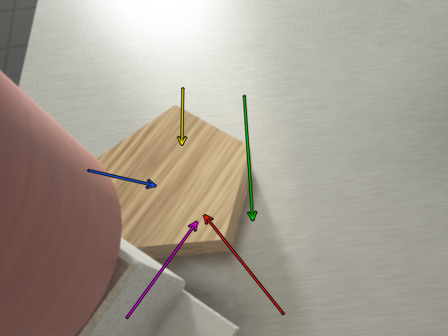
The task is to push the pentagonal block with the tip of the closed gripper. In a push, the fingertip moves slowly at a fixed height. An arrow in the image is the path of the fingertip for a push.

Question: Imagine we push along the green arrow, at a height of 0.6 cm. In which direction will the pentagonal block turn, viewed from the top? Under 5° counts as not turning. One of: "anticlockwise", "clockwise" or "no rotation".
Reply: clockwise
